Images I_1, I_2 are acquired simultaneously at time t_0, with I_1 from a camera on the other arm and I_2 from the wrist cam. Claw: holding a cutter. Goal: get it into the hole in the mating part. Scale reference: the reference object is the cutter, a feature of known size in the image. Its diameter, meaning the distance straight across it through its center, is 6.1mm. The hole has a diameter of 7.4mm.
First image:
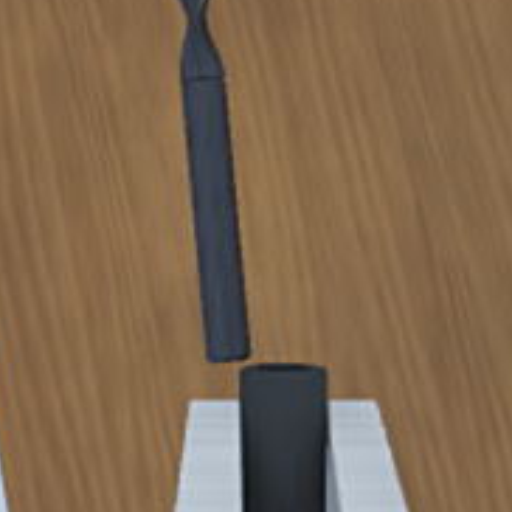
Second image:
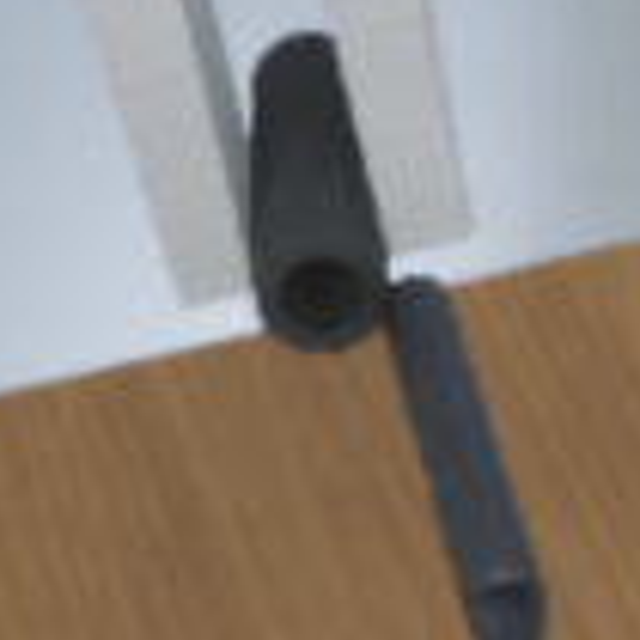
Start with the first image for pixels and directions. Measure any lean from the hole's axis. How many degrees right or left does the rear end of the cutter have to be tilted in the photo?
6° right.
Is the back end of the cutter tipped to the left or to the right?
left
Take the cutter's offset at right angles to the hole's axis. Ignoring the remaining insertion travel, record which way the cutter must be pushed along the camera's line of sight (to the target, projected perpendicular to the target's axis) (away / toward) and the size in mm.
Toward, 2 mm
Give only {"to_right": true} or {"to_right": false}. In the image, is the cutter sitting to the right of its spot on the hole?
{"to_right": false}
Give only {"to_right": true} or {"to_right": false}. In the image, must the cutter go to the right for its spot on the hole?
{"to_right": true}
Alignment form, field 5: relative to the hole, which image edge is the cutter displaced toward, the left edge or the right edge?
Left edge
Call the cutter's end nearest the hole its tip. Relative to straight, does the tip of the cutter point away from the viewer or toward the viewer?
toward
